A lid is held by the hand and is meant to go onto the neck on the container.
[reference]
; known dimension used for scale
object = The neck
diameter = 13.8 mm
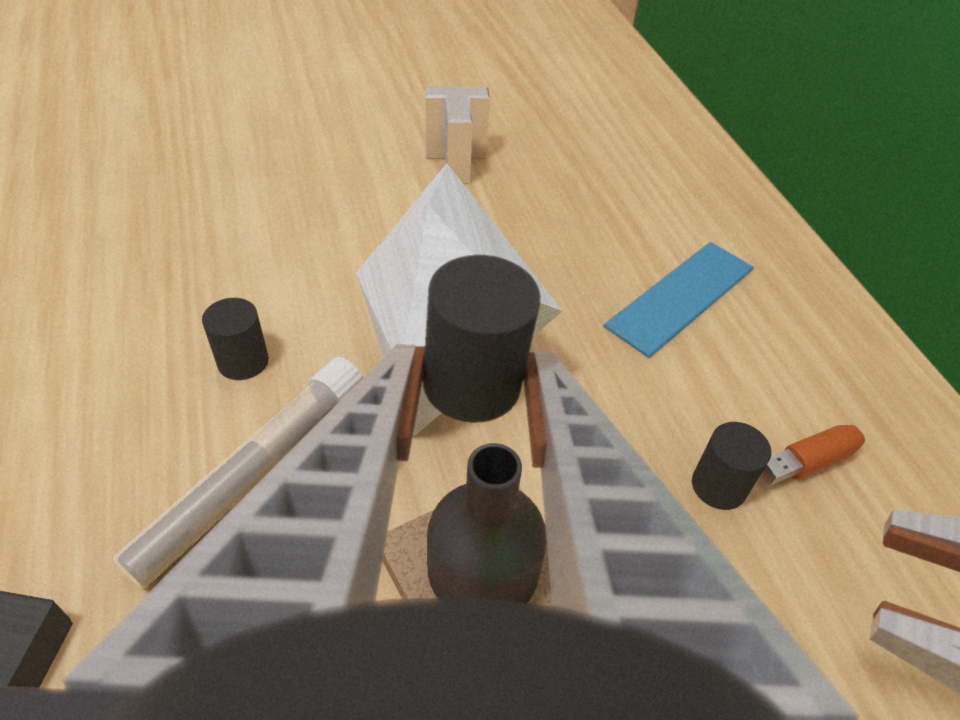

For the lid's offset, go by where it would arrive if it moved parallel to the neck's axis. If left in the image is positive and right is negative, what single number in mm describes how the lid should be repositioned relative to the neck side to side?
-6.7 mm
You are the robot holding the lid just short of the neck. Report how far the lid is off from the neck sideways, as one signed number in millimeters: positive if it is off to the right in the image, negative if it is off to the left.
-6.7 mm
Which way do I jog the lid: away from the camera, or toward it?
away
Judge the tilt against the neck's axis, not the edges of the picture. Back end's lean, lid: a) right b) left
a
